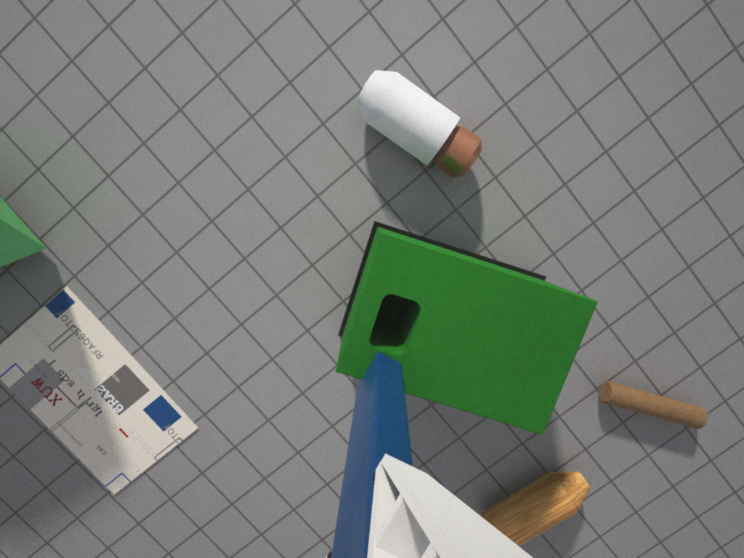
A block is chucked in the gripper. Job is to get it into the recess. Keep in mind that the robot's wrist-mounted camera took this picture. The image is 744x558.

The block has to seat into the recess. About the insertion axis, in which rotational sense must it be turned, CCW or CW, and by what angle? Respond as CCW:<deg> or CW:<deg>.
CCW:10
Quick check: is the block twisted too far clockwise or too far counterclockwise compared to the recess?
clockwise
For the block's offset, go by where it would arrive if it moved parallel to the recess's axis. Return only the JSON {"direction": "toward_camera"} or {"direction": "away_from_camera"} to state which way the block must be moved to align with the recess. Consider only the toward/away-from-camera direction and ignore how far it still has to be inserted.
{"direction": "toward_camera"}
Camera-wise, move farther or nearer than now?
Nearer
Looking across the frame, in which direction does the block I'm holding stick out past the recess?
To the left.
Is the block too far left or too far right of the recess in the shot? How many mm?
Left, 7.2 mm
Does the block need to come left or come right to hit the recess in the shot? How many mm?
Right, 7.2 mm
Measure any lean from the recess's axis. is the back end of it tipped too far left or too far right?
left
